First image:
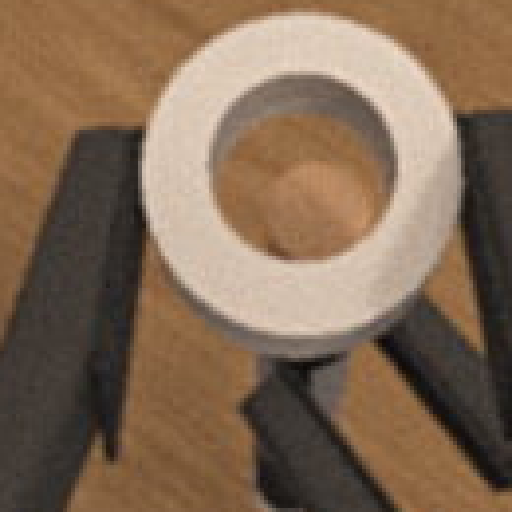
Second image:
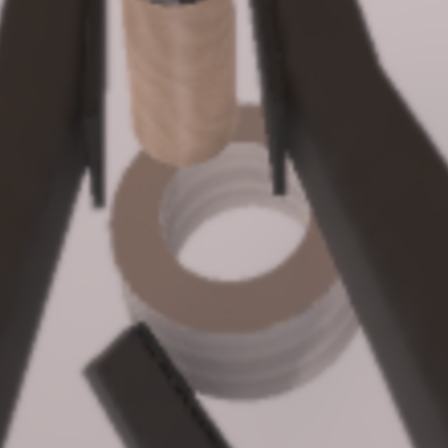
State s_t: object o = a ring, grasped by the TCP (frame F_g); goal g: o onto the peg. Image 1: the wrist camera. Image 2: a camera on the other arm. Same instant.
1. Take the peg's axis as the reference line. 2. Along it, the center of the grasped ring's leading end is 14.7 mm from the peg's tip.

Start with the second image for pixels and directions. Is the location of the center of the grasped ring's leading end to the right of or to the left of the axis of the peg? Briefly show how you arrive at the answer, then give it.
Leading end at (234, 207), peg at (184, 117)
Gap along the axis ≈ 14.7 mm
Pushed straight on, it lands at (232, 129)
Its miss has a component of 47.3 px right
Scale that way ≈ 9.17 px/mm
Offset = 47.3 / 9.17 = 5.2 mm
Answer: Right
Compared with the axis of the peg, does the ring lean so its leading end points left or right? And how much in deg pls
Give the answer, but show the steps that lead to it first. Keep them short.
Leading end at (234, 207)
10 mm back along its center line: (245, 263)
If it were straight, that would be at (235, 256)
The difference has a component of 8.9 px right
At about 8.45 px/mm, that's 8.9 / 8.45 = 1.1 mm
Its back end leans asin(1.1 / 10) = 6° that way, so its leading end points left
Answer: Left, 6°
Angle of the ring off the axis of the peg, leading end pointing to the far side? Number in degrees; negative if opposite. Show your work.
Leading end at (234, 207)
10 mm back along its center line: (245, 263)
If it were straight, that would be at (235, 256)
The difference has a component of 7.9 px to the near side
At about 8.4 px/mm, that's 7.9 / 8.4 = 0.9 mm
Its back end leans asin(0.9 / 10) = 5° that way, so its leading end points to the far side
Answer: 5
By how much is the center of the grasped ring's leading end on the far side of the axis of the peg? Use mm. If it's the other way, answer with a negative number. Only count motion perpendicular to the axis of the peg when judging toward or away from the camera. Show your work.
The second image: leading end at (234, 207), peg at (184, 117)
The first image: leading end at (300, 198), peg at (318, 211)
Let g be the gap along the axis, d the offset away from the second image's camera, and s the offset to the right in the second image
s ≈ 5.2 mm
In the second image it looks 9.9 mm out along the axis: 0.56 g - 0.83 d + 0.02 s = 9.9
In the first image it looks 1.0 mm out along the axis: 0.39 g + 0.6 d - 0.7 s = 1.0
Solving: g = 14.7 mm, d = -1.9 mm
Answer: -1.9
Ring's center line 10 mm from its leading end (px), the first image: (302, 169)
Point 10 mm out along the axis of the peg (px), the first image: (323, 173)
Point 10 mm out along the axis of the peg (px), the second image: (187, 171)
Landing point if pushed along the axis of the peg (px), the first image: (295, 255)
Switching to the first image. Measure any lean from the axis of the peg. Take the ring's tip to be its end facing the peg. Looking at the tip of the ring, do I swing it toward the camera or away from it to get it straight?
Toward
